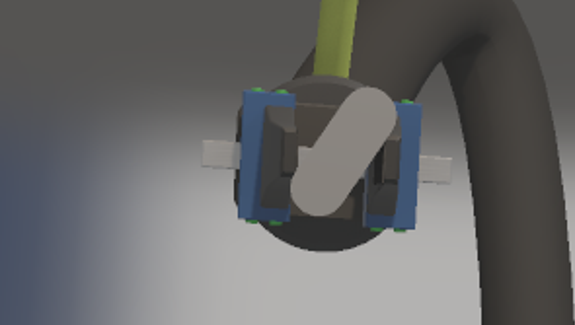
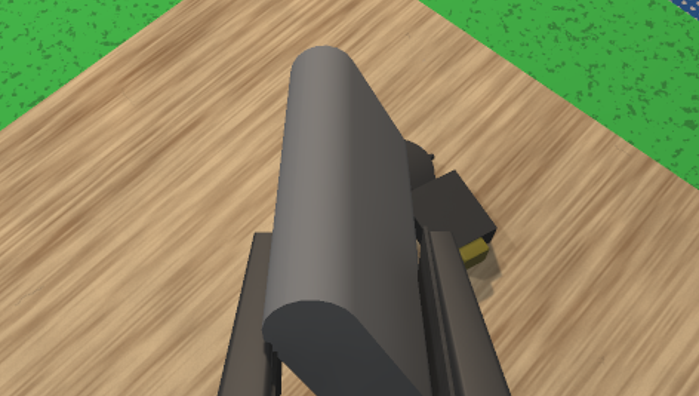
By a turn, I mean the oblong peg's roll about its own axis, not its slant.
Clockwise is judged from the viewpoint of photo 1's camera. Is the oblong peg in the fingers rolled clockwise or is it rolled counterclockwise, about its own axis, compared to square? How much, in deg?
Clockwise, 31°
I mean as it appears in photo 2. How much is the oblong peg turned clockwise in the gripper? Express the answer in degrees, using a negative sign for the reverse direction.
-31
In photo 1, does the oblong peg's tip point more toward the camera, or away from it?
Toward
